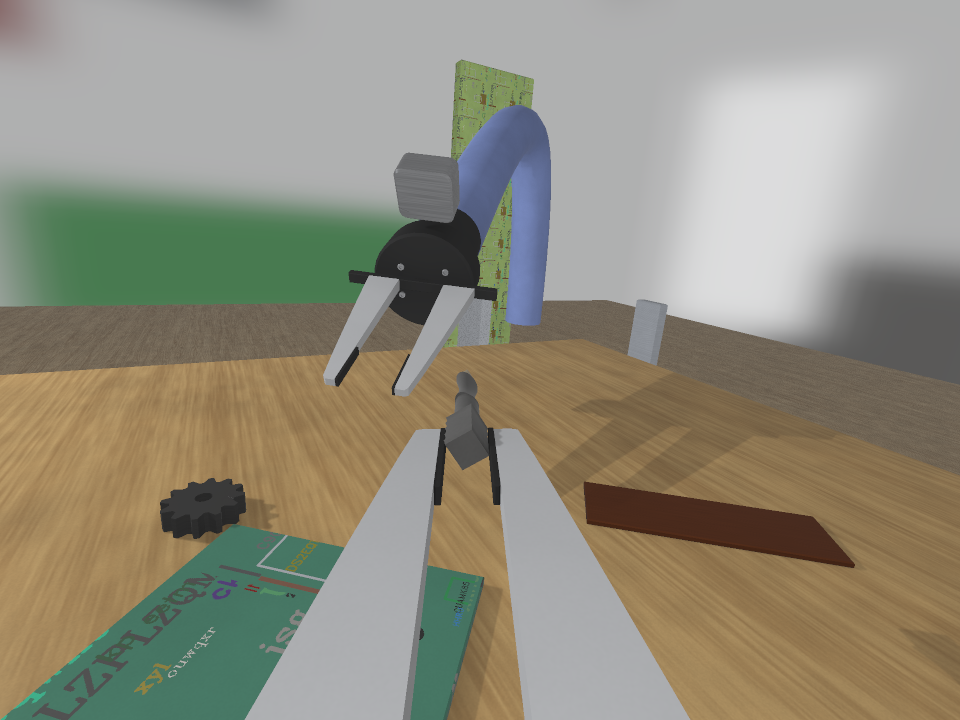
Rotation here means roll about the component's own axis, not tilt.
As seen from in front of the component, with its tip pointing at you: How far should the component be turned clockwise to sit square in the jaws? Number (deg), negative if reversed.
-31
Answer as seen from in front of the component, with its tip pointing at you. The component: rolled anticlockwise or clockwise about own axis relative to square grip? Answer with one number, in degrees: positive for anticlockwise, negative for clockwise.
-31
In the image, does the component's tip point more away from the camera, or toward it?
Away
